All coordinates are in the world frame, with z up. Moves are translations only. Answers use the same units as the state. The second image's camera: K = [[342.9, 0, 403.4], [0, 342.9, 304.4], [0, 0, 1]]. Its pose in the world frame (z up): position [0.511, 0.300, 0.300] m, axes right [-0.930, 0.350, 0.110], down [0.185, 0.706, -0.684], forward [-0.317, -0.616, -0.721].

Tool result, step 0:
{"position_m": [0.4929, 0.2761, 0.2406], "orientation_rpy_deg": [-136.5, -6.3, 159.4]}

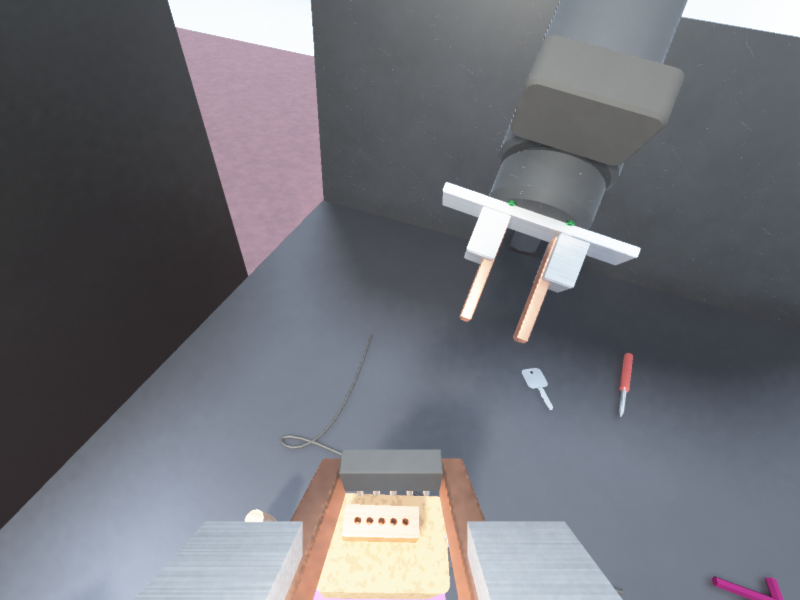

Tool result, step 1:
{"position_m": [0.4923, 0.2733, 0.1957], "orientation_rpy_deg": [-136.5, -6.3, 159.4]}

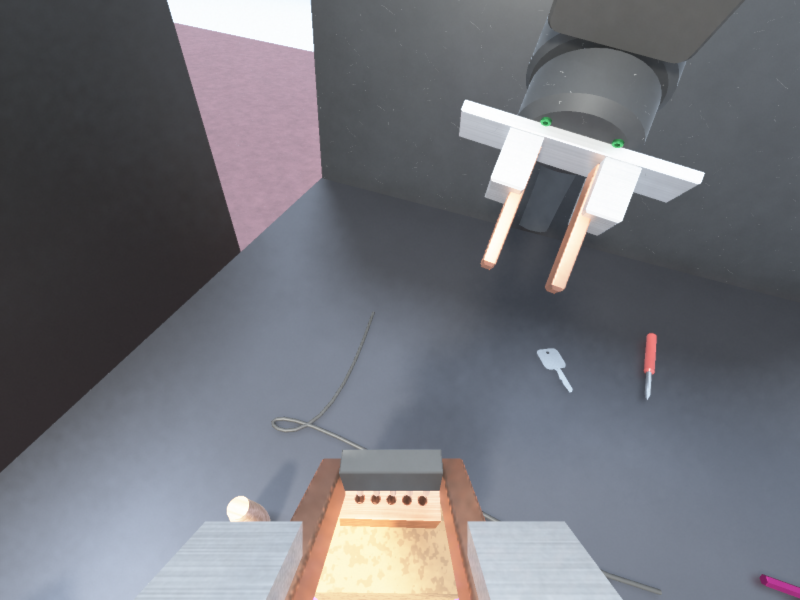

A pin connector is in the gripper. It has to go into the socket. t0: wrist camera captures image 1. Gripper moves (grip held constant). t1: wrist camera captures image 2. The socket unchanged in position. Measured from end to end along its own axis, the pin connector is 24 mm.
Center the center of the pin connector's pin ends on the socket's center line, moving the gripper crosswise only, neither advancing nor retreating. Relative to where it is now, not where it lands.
[-0.0001, -0.0001, 0.0000]
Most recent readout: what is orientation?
[-136.5, -6.3, 159.4]
